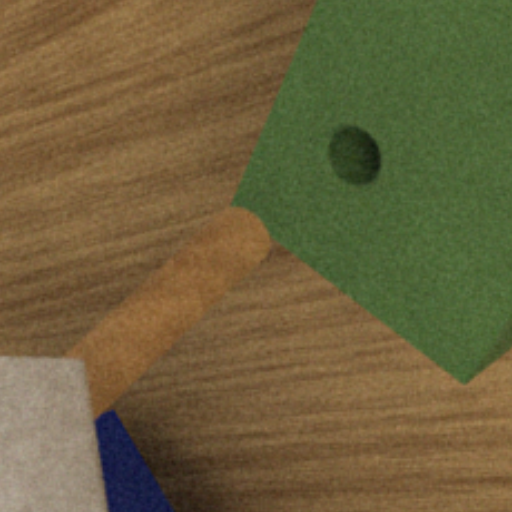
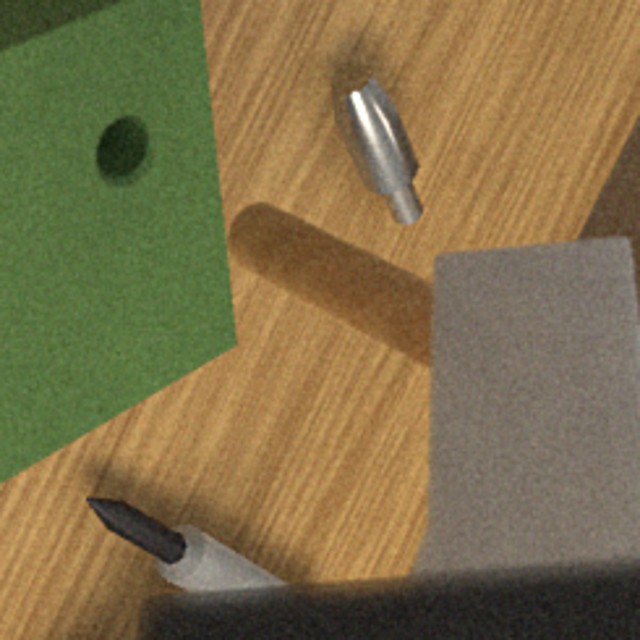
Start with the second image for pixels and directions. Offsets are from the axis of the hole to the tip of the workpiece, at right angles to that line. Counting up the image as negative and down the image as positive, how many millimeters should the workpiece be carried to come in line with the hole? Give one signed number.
-1.2 mm
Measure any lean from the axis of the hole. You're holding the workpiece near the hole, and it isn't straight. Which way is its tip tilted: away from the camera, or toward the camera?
away
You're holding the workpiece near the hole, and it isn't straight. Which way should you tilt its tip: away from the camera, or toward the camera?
toward
